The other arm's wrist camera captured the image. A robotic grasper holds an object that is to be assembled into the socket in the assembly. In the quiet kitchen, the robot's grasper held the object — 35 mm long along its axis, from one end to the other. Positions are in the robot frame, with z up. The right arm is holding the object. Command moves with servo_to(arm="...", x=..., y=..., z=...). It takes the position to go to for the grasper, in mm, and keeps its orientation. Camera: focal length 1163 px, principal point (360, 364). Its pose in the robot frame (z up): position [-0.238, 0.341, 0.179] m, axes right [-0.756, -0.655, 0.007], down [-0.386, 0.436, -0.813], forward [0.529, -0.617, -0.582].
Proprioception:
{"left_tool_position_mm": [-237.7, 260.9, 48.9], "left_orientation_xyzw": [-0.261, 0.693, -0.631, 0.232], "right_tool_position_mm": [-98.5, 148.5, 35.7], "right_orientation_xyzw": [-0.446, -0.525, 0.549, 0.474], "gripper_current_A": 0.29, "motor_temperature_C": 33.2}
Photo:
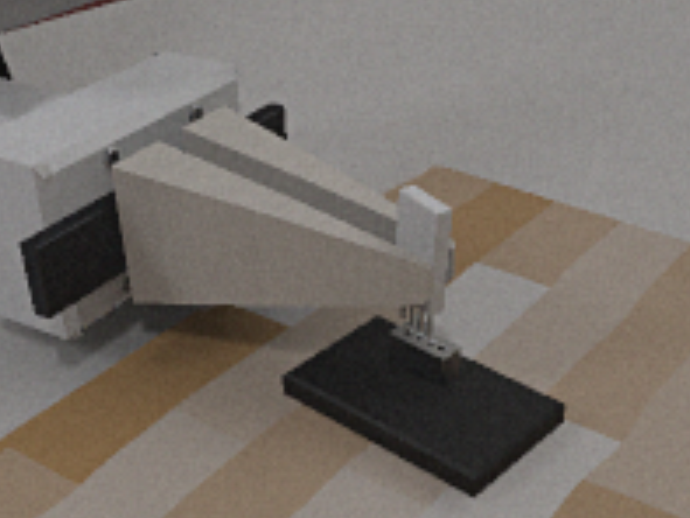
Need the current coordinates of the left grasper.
[-237.7, 260.9, 48.9]
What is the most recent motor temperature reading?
33.2 C
